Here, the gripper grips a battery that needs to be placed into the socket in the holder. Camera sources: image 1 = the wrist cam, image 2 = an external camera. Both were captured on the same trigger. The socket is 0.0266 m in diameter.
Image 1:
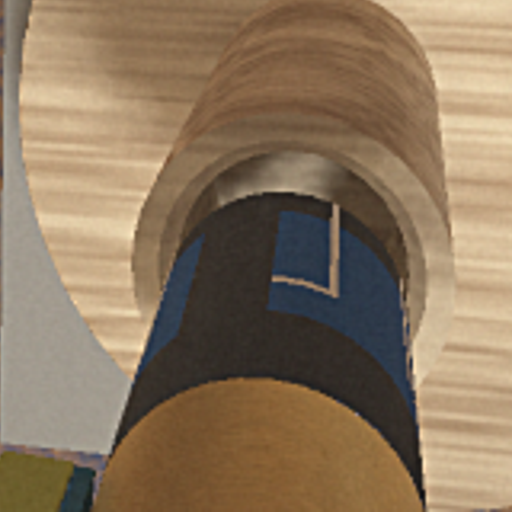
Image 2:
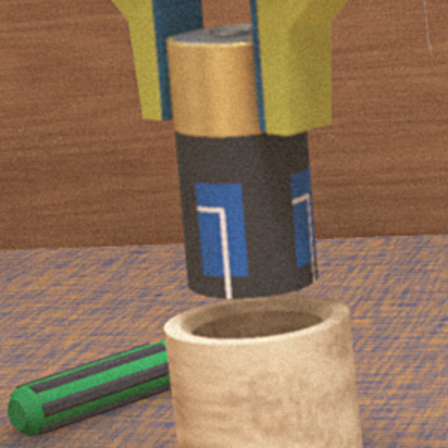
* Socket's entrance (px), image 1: (290, 274)
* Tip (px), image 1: (284, 310)
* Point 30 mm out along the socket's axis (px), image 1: (256, 452)
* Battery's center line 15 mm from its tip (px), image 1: (274, 400)
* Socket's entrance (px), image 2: (256, 318)
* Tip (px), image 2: (252, 281)
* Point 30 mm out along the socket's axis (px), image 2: (240, 171)
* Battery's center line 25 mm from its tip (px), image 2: (243, 159)
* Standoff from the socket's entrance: 7.5 mm
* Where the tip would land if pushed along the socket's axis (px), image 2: (256, 318)
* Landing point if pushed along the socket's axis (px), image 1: (291, 274)
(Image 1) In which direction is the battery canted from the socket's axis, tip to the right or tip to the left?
Left
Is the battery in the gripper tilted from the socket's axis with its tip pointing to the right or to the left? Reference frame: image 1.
Left
